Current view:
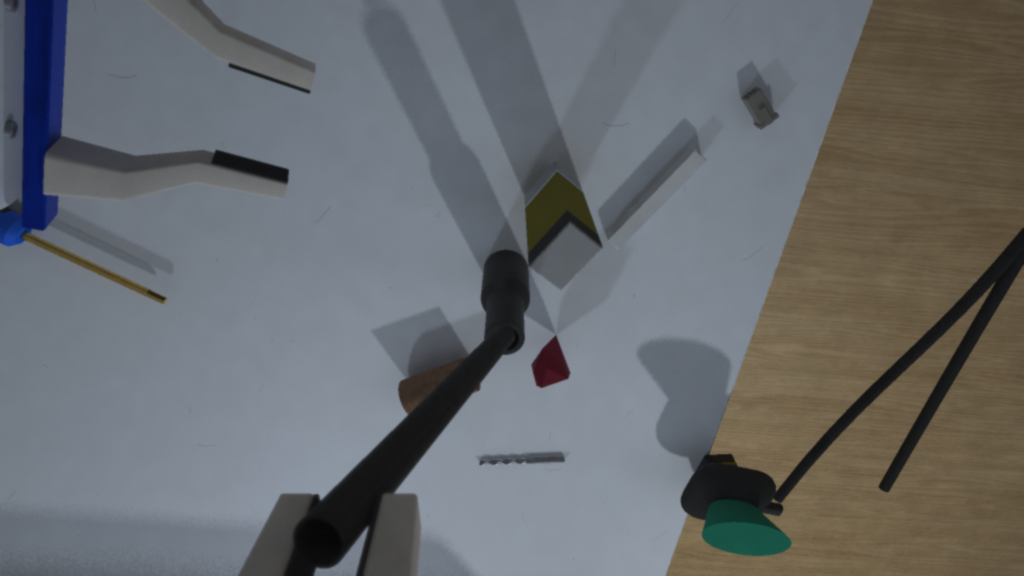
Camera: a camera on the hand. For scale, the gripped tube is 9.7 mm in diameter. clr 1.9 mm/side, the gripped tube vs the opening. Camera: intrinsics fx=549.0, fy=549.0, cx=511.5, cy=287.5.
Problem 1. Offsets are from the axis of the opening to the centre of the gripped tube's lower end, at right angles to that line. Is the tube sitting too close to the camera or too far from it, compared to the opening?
Too close
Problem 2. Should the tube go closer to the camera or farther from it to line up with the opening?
Farther
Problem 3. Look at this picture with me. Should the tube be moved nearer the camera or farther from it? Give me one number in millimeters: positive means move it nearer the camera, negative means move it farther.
-4 mm
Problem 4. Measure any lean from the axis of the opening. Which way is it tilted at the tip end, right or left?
right
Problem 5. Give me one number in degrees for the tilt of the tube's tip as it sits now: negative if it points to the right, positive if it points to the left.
-11°
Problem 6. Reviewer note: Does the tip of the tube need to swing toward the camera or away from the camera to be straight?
The tip needs to swing 20° toward the camera.
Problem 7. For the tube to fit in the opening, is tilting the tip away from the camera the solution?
No
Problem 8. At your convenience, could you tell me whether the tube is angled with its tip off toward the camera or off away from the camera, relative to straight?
Away
